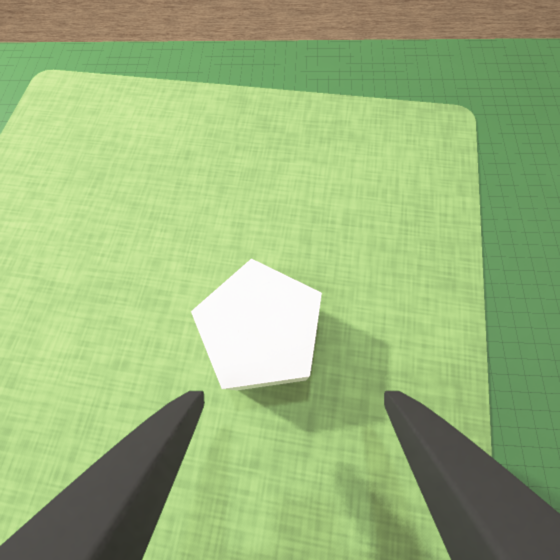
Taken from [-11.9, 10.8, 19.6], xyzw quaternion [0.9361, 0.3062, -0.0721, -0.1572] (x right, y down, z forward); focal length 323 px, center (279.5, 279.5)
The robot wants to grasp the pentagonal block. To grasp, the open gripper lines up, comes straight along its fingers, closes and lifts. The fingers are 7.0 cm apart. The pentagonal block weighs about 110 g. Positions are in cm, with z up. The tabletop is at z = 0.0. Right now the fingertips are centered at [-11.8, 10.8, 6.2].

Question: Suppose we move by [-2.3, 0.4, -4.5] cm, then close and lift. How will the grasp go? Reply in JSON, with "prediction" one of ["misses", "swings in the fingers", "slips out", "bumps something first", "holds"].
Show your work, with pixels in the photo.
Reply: Open fingertips: [199, 364] and [328, 364]
Their height above the table: 1.7 cm
Way in: clear.
The fingers overlap it by 2.8 cm from their tips.
Width at the pads: 4.8 cm
Once gripped, the pads press on it about 20° from head-on.
Weight: about 110 g
Center of mass: [262, 331]
The pads can hold that.
Answer: {"prediction": "holds"}
